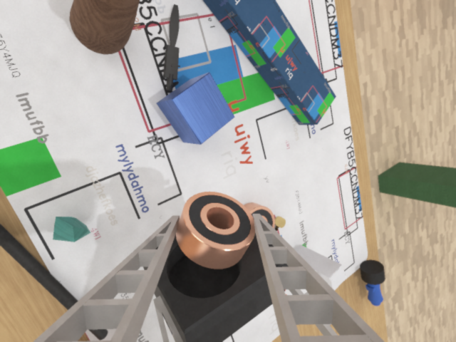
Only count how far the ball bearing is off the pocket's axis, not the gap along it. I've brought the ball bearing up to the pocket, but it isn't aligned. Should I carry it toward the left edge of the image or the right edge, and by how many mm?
The left edge, 5.1 mm
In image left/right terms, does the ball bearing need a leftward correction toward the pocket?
Yes
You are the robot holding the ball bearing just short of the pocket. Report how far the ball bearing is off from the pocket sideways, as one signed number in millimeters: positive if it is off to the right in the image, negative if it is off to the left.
+5.1 mm
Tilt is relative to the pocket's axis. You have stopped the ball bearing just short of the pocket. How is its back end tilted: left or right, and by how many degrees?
Right, 20°
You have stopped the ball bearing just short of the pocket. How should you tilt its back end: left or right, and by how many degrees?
Left, 20°
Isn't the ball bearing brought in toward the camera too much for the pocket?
No
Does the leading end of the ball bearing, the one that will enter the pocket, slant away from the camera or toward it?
away
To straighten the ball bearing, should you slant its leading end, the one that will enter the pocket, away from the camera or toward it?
toward
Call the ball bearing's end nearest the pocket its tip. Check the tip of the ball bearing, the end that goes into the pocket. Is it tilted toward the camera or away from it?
Away from it
